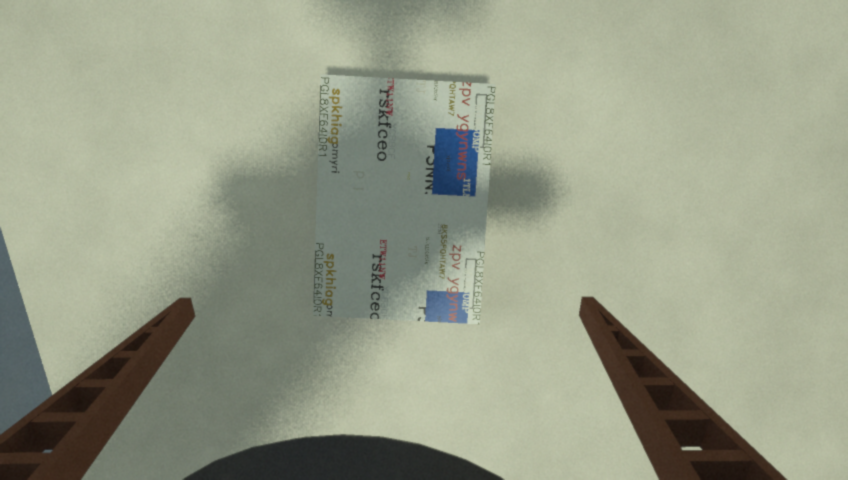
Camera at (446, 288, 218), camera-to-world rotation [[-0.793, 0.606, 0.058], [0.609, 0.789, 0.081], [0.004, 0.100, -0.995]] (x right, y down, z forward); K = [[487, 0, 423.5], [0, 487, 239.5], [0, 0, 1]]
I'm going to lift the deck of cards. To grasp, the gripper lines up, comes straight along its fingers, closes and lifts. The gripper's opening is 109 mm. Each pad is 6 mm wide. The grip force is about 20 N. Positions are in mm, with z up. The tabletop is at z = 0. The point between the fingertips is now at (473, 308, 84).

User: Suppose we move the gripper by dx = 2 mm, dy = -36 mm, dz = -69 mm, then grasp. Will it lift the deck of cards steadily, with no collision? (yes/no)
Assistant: no
